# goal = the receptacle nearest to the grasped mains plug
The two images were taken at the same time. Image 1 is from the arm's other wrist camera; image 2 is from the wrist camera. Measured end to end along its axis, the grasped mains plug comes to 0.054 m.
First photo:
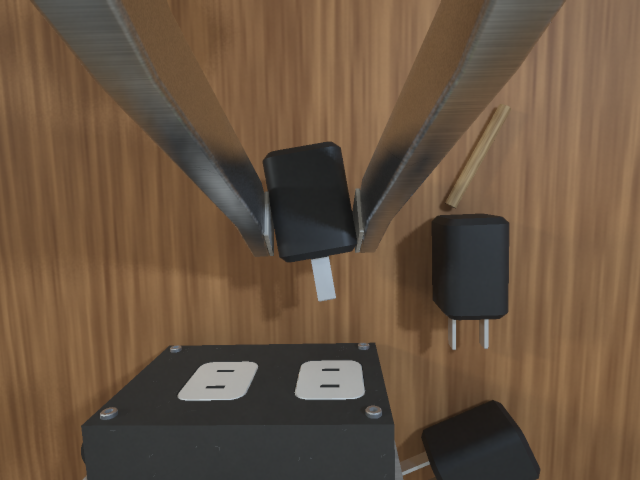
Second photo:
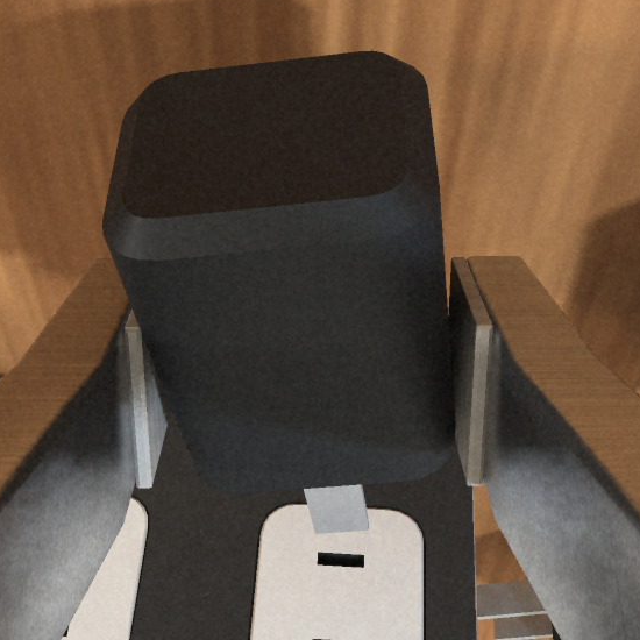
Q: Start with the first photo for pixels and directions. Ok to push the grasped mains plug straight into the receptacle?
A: Not yet. Tilt the grasped mains plug's tail end 8 degrees to the right and 6 degrees nearer to the camera, pivoting on its leading end. Twist it 4 degrees clockwise, as seen from its tail end. Shift the grasped mains plug 4.1 mm nearer to the camera. Then push it straight in.
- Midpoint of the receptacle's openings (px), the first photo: x=330, y=377
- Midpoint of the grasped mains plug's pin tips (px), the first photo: x=326, y=297
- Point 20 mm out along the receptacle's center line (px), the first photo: x=328, y=324
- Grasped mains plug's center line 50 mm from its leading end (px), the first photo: x=303, y=163
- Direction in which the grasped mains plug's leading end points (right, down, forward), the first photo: [0.17, 0.98, 0.01]
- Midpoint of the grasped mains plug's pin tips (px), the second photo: x=341, y=482
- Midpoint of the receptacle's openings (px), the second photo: x=338, y=602
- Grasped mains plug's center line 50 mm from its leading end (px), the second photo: x=273, y=165
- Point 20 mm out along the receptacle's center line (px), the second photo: x=341, y=544
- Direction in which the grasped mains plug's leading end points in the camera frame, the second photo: [0.14, 0.67, 0.73]
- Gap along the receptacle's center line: 29.1 mm
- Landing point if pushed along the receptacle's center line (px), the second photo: x=336, y=574
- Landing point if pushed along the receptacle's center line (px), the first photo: x=329, y=372
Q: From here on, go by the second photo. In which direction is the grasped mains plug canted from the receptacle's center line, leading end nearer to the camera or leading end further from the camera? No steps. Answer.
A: Nearer
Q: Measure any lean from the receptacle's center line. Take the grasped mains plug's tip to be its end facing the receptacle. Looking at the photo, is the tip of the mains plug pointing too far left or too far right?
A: It's pointing too far right.
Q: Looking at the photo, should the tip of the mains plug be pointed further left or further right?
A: It should be pointed further left.
